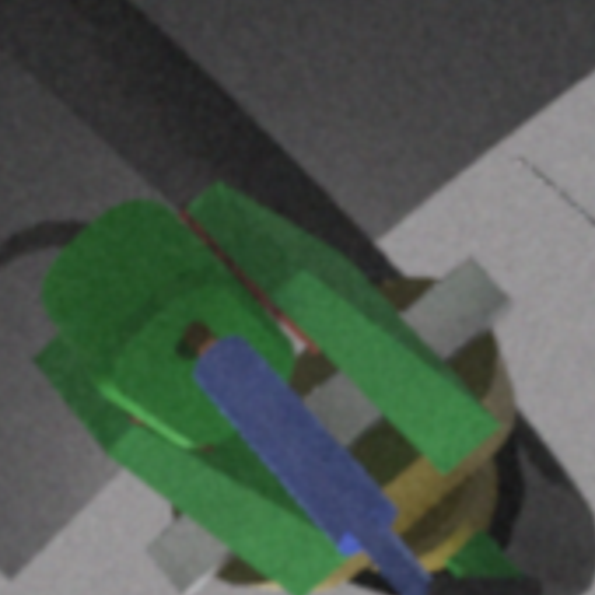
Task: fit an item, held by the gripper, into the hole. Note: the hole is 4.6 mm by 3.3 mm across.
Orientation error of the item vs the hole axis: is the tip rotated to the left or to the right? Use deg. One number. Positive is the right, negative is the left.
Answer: -2

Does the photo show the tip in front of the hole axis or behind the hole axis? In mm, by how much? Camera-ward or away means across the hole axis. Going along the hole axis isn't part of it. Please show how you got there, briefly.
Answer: Tip at (195, 331), hole at (189, 347)
Gap along the axis ≈ 1.0 mm
Pushed straight in, it lands at (191, 326)
Its miss has a component of 15.1 px toward the viewer
Scale that way ≈ 5.64 px/mm
Offset = 15.1 / 5.64 = 2.7 mm
Final answer: 2.7 mm in front

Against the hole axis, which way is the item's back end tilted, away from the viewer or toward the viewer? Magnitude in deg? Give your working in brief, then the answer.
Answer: Tip at (195, 331)
30 mm back along its center line: (353, 511)
If it were straight, that would be at (342, 512)
The difference has a component of 6.9 px away from the viewer
At about 4.75 px/mm, that's 6.9 / 4.75 = 1.5 mm
Its back end leans asin(1.5 / 30) = 3° that way, so its tip points toward the viewer
Final answer: 3° away
